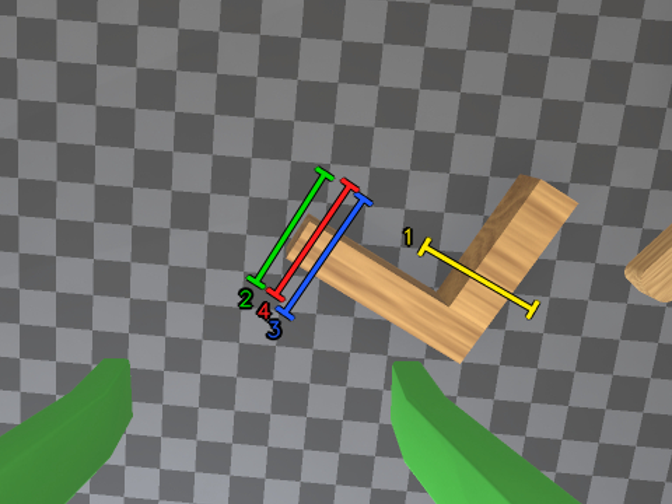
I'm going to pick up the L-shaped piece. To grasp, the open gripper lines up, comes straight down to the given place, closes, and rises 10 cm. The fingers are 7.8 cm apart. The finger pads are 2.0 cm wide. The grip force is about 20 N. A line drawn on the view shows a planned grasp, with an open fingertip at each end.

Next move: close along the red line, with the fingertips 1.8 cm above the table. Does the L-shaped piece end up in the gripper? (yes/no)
yes
